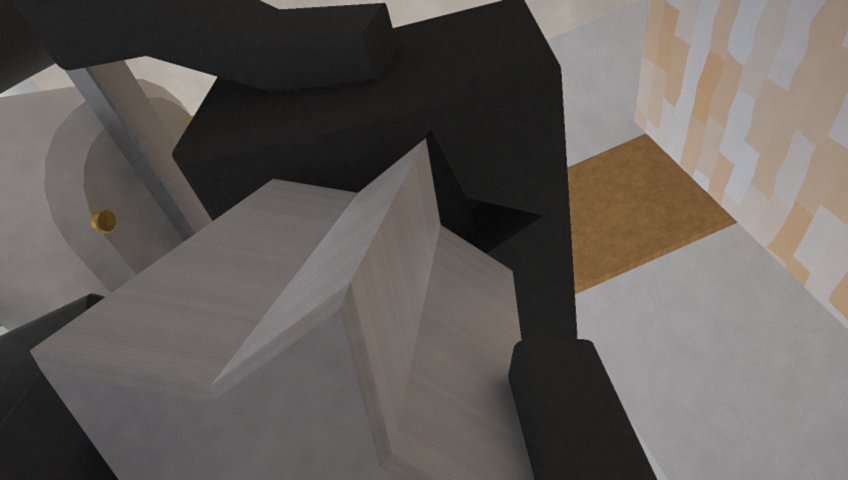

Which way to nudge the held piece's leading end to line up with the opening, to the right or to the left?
right
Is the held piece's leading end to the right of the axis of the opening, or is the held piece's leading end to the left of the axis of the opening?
left
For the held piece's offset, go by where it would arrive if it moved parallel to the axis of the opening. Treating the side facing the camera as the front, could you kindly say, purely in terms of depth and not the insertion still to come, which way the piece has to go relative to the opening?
Toward the back
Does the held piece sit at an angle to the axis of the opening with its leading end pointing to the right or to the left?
right
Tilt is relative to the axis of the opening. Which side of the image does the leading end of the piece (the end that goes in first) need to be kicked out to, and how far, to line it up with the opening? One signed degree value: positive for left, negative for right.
8°
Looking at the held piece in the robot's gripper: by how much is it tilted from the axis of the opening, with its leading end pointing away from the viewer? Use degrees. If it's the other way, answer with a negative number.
20
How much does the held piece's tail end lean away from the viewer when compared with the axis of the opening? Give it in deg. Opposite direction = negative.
-20
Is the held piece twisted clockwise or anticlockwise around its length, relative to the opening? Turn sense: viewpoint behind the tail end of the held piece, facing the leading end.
clockwise
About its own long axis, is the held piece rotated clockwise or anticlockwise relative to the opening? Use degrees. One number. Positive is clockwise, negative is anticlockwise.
15
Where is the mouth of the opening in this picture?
(418, 239)
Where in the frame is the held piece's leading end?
(381, 258)
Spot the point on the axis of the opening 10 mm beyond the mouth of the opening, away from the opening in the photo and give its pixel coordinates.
(420, 279)
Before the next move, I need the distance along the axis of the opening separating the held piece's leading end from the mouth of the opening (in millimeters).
8.4 mm
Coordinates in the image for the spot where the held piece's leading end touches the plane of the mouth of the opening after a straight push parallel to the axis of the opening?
(382, 225)
